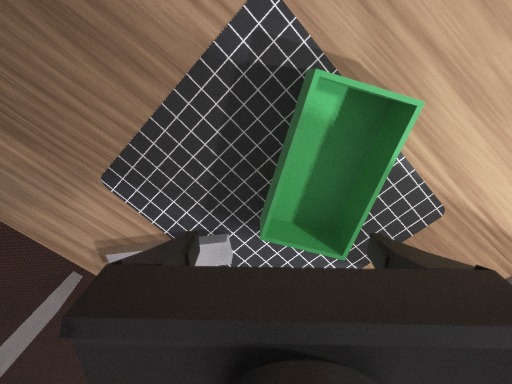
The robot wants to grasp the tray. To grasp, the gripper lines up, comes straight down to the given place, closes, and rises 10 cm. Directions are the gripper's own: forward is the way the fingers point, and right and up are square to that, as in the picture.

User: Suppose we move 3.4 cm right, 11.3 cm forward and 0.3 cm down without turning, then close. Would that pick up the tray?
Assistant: No.

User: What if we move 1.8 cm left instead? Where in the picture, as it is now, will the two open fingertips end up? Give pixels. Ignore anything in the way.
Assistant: (165, 240) and (332, 242)

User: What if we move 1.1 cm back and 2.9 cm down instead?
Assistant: (199, 297) and (366, 300)

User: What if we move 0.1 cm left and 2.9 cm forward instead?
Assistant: (208, 215) and (349, 216)

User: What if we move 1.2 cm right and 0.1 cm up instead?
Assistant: (222, 240) and (391, 242)

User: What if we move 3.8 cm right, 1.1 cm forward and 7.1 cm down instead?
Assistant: (267, 319) and (401, 322)

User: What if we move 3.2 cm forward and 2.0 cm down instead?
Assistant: (212, 238) and (345, 240)

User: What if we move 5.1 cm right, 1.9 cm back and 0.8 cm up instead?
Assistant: (299, 250) and (501, 253)
